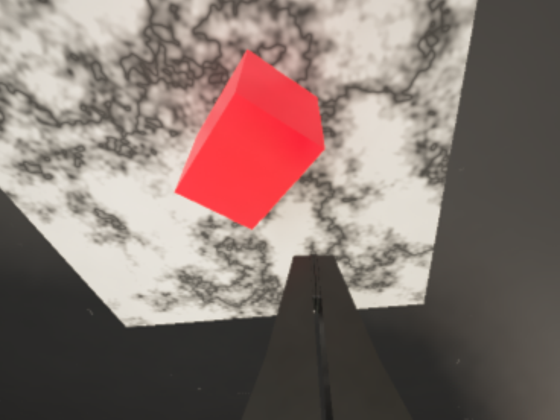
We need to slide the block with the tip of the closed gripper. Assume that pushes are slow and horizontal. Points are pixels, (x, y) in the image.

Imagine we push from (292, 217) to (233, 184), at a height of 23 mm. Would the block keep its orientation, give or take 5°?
No.
